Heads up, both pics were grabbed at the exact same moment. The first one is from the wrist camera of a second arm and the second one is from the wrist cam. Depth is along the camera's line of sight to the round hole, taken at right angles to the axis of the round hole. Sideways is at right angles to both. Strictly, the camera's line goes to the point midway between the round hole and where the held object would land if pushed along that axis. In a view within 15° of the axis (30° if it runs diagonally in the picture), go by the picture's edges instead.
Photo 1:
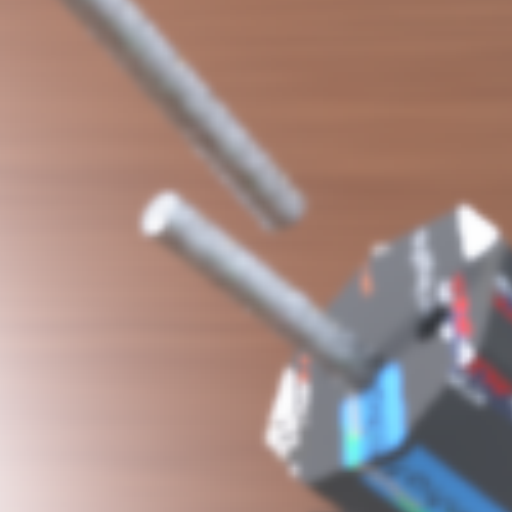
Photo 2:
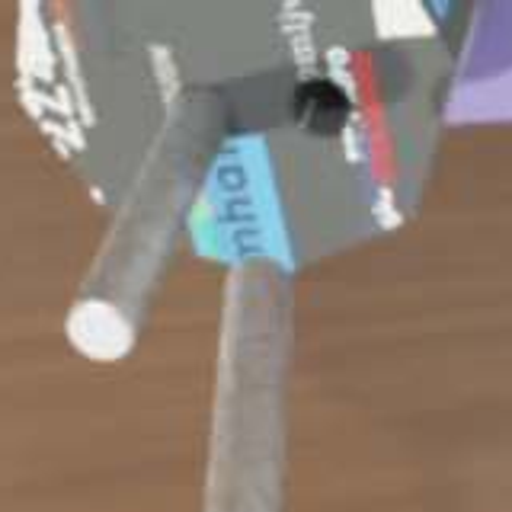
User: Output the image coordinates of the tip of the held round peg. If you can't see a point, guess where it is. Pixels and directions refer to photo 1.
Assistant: [287, 215]
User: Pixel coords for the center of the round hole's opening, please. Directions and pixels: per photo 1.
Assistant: [432, 320]
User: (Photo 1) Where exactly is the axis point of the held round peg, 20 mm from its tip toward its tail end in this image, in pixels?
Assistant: [195, 113]
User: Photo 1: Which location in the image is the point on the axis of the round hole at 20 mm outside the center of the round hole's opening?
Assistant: [333, 238]
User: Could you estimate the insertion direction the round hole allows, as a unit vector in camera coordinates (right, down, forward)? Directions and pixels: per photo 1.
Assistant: [0.62, 0.50, 0.61]
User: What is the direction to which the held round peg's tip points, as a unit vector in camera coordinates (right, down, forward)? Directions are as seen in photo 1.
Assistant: [0.47, 0.55, 0.70]
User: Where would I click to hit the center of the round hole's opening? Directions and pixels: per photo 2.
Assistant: [321, 109]
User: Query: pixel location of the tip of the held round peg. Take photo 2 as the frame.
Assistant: [260, 280]
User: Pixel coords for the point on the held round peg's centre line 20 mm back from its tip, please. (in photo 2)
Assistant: [250, 412]
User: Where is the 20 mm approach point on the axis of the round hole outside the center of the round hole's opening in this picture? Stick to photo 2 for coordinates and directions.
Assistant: [280, 212]
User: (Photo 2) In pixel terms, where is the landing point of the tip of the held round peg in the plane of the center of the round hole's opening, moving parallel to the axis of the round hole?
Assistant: [320, 130]
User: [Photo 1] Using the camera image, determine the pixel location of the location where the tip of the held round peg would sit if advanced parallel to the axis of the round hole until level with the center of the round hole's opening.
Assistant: [430, 333]
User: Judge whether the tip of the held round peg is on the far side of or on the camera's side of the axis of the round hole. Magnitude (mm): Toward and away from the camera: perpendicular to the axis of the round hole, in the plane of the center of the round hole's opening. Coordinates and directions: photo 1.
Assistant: 2.0 mm to the camera's side
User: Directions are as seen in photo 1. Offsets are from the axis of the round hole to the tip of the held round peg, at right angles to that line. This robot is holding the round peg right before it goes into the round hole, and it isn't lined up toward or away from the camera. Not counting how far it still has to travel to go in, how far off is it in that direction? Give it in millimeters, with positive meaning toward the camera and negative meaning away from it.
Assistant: +2.0 mm
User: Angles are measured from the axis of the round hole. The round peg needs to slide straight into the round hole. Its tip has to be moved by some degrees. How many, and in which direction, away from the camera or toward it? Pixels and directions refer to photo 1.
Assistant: 7.1 degrees, toward the camera.
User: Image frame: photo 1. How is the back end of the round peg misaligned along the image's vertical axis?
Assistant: Tilted up
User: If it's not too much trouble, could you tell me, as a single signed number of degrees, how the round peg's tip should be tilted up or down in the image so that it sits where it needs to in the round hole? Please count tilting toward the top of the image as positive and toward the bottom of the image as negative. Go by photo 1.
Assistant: +8.1°
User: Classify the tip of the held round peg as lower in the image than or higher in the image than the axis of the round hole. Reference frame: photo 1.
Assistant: Lower
